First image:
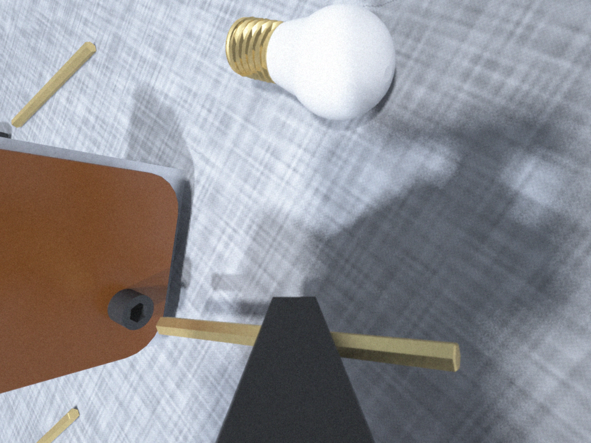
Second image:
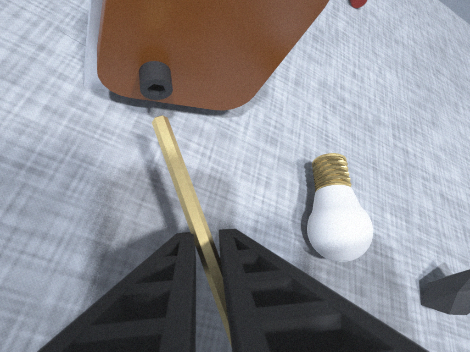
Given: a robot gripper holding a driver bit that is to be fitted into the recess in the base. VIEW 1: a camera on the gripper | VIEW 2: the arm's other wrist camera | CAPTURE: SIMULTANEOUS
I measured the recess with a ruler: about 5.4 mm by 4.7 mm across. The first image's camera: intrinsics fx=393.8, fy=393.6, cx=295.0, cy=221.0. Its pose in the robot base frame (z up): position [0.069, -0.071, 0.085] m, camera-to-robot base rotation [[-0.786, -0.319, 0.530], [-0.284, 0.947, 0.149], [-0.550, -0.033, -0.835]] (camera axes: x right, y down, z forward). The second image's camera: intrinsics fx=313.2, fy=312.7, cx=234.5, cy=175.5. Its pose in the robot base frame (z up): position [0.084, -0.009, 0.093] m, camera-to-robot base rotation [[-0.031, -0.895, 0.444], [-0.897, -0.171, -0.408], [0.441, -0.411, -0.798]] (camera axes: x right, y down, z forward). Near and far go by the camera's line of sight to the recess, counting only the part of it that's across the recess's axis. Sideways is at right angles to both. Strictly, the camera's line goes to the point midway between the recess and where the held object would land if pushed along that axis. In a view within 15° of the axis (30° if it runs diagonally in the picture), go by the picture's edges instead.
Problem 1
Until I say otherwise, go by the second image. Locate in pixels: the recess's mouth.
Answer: (156, 90)

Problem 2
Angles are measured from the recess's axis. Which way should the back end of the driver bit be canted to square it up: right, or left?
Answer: It should be canted left.

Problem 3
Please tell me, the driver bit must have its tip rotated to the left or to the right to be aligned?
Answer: To the right.

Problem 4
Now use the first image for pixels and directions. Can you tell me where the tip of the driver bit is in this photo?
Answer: (162, 325)

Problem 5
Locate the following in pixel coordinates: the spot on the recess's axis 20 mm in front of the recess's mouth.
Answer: (190, 338)

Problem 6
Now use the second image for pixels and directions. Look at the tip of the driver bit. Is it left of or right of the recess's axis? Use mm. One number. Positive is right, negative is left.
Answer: +0.1

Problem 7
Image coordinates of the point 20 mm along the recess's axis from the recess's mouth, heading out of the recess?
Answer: (162, 150)

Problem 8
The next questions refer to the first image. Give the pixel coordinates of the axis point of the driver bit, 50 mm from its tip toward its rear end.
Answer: (348, 345)

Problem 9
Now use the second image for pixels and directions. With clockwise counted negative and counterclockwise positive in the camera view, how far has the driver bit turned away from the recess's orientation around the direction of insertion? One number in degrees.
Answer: +22°

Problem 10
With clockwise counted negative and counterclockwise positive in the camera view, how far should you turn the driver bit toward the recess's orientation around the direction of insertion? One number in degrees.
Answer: -22°

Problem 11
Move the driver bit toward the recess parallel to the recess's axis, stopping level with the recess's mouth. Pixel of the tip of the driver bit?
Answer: (156, 89)

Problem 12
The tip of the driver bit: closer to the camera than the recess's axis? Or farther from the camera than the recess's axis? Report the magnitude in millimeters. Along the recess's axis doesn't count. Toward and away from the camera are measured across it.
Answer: Closer, 0.2 mm

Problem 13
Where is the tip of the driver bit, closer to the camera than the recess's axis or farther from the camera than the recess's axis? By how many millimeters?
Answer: Closer, 0.2 mm

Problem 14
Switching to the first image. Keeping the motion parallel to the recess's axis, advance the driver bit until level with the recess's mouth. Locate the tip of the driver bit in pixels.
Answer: (137, 312)

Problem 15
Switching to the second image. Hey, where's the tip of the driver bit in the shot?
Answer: (159, 119)

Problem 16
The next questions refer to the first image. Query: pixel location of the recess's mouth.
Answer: (138, 312)

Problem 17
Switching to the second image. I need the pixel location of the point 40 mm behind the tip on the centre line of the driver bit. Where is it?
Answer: (209, 257)
